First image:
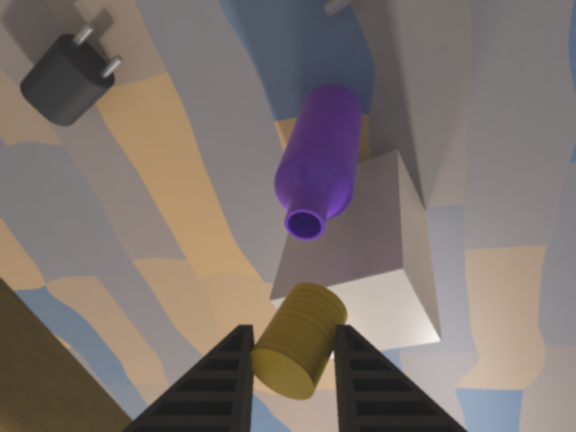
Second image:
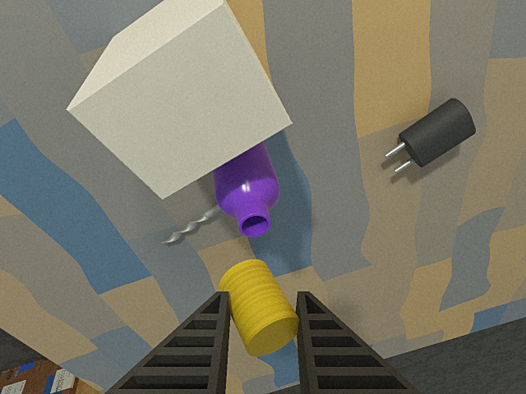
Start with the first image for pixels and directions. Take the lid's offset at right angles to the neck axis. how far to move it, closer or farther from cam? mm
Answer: closer, 4 mm
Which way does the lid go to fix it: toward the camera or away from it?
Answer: Toward the camera, 4 mm.
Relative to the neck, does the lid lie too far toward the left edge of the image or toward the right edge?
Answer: It lies too far toward the right edge.
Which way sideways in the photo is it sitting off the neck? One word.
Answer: right
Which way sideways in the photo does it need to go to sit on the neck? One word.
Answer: left
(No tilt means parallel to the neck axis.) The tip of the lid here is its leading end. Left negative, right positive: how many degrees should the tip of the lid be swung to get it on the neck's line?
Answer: -15°
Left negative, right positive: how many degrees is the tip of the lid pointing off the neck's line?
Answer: 15°
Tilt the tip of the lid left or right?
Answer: Left
